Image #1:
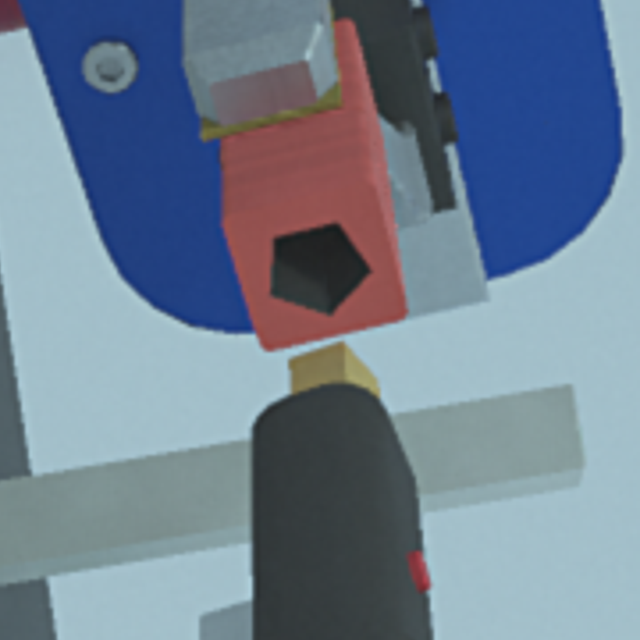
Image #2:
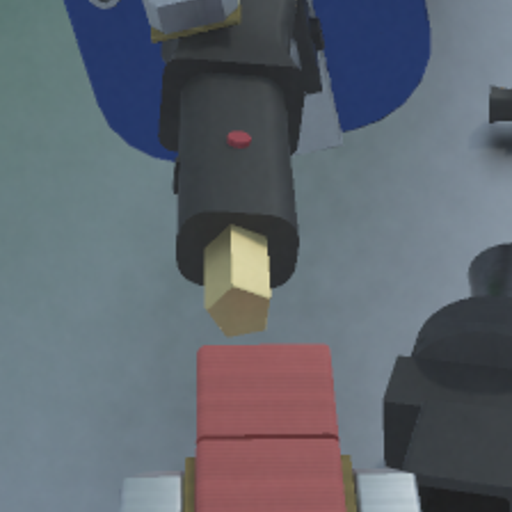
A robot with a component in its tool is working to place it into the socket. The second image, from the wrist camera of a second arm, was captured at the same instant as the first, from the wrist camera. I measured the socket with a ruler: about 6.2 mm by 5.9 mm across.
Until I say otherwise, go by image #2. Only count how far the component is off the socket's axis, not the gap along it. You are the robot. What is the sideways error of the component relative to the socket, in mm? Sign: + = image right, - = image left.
-1.6 mm
